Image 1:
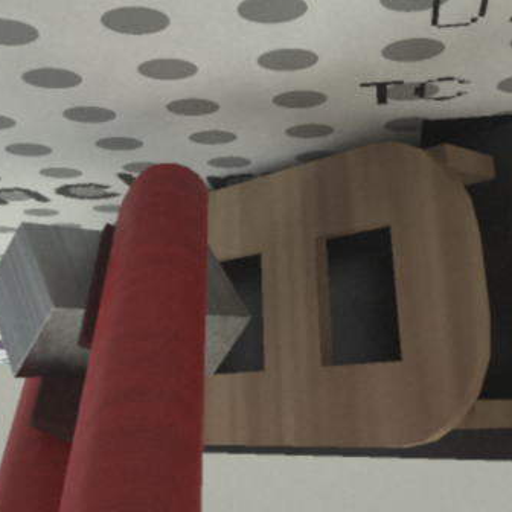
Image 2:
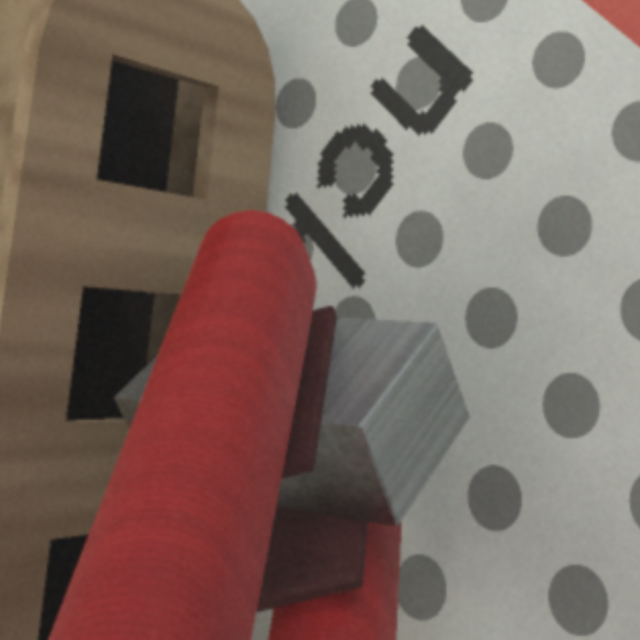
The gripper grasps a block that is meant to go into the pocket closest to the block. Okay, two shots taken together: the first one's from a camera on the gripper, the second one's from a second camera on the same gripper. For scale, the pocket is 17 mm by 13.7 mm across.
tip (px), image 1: (210, 307)
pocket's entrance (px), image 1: (232, 312)
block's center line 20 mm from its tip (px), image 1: (89, 301)
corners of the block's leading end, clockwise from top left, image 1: (208, 242), (252, 317), (212, 376), (172, 299)
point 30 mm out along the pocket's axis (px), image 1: (54, 300)
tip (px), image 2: (179, 394)
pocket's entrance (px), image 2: (135, 355)
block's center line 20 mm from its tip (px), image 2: (330, 411)
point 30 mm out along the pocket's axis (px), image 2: (359, 373)
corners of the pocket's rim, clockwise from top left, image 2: (82, 285), (196, 295), (183, 418), (65, 423)
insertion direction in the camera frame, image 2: [-0.86, 0.07, 0.51]
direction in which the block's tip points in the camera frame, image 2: [-0.85, 0.06, 0.52]
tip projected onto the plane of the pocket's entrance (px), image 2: (131, 389)
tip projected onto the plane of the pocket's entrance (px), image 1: (248, 310)
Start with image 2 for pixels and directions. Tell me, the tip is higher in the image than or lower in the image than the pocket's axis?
lower
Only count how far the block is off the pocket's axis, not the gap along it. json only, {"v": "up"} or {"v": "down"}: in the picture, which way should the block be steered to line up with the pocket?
{"v": "up"}
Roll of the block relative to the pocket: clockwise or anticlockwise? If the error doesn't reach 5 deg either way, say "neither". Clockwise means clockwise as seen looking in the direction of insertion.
anticlockwise
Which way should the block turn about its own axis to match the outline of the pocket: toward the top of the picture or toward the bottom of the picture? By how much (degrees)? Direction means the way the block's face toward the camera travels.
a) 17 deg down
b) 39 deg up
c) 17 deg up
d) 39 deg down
b
